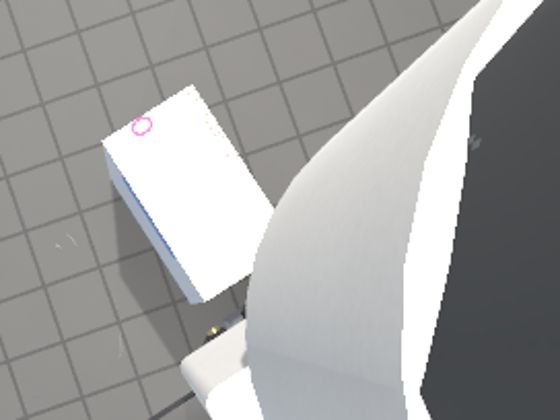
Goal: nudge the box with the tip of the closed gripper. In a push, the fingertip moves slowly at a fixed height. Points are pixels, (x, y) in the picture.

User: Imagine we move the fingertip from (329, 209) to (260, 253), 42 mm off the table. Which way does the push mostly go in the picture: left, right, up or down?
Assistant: left

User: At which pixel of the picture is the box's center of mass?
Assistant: (191, 207)

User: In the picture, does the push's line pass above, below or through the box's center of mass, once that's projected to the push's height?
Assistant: Below it

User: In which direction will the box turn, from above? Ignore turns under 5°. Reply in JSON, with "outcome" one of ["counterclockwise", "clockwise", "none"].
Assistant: {"outcome": "clockwise"}
